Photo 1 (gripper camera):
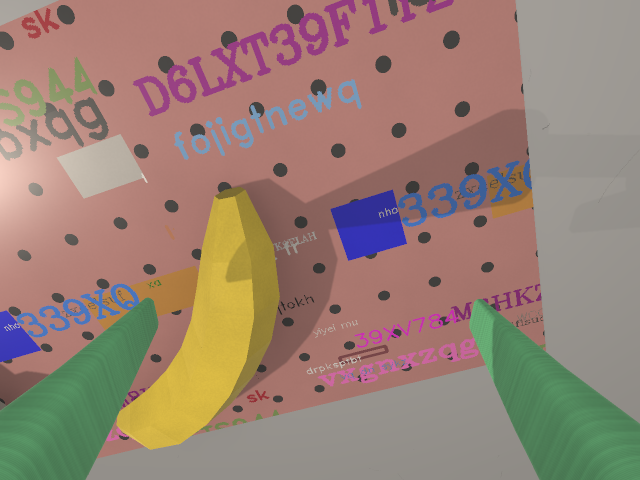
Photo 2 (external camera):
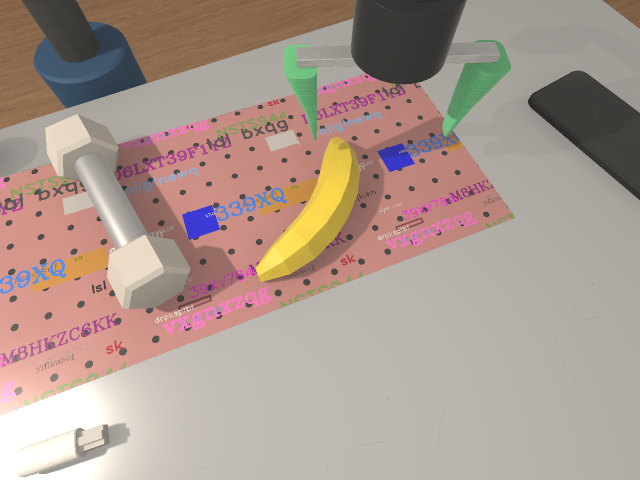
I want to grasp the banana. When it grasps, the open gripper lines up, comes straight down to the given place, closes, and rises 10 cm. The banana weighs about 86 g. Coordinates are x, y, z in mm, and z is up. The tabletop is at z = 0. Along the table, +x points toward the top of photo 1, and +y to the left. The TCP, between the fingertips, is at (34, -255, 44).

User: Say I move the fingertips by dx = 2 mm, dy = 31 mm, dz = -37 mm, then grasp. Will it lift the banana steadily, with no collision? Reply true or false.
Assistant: true

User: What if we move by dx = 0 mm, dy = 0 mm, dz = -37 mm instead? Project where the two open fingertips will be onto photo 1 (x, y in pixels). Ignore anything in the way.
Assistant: (189, 255) and (439, 256)

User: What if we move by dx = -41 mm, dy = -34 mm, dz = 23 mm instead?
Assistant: (262, 459) and (580, 458)
